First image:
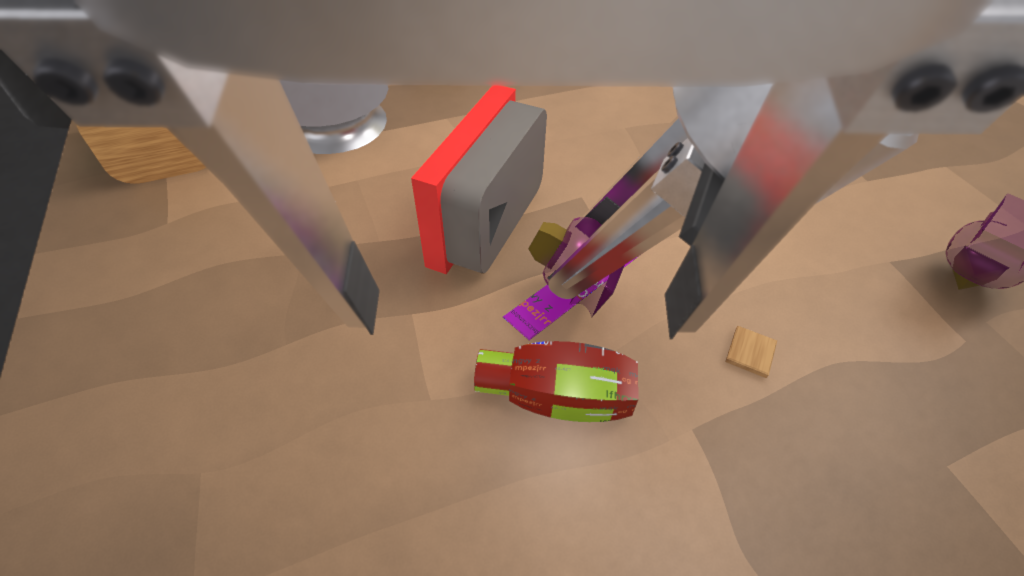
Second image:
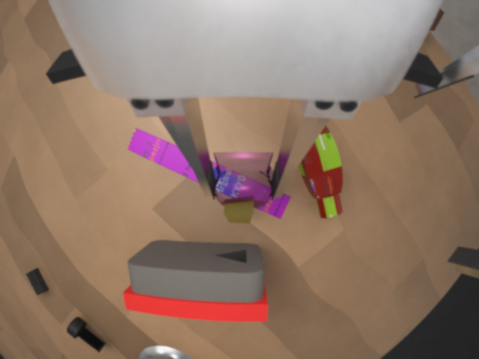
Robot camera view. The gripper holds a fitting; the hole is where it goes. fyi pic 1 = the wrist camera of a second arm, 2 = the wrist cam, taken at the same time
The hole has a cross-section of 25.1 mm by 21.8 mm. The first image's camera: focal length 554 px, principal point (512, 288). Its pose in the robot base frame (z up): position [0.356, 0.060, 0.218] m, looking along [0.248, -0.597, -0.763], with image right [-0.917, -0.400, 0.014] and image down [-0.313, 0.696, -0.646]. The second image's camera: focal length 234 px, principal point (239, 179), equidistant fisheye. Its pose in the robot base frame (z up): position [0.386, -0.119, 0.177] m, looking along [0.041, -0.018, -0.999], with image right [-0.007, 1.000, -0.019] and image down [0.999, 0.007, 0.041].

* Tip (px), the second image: (243, 222)
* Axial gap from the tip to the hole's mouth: 23.8 mm

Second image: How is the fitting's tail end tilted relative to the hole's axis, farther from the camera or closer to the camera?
Farther

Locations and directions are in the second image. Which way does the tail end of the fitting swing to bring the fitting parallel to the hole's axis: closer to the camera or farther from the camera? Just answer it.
Closer
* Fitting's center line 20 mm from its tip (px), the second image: (243, 191)
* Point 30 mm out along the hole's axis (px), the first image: (552, 237)

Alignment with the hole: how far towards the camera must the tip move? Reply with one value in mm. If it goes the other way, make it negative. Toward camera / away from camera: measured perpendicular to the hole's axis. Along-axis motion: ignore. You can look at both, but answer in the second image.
-4.4

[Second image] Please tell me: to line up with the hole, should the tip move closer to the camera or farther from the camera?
Farther
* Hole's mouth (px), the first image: (495, 219)
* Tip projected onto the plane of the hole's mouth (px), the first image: (491, 219)
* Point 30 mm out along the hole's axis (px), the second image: (235, 211)
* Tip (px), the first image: (536, 233)

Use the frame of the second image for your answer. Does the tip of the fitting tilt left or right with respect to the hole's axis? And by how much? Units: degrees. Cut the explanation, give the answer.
0 deg
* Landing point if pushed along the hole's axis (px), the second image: (242, 258)
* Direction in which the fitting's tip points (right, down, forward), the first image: [-0.87, -0.50, -0.01]
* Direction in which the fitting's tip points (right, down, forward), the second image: [-0.01, 0.96, -0.28]
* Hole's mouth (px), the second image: (235, 255)
